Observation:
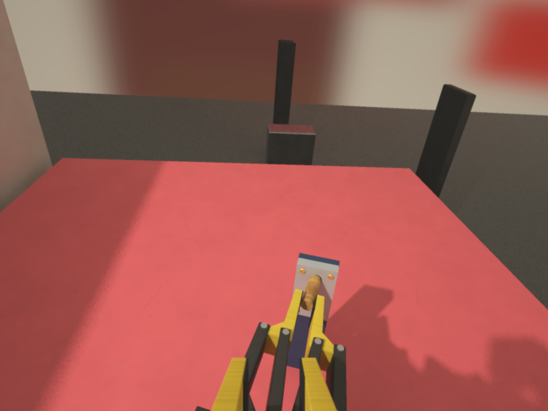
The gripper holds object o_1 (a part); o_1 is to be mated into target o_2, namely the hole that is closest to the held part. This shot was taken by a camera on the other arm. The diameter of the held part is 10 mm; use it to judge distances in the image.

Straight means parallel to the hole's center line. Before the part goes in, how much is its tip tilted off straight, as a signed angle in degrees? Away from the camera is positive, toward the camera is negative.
+5.2°
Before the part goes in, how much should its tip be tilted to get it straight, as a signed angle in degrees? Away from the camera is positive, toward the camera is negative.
-5.2°
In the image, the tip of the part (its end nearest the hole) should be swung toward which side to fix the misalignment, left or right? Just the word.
left
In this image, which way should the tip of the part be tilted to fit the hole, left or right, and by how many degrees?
Left, 4.6 degrees
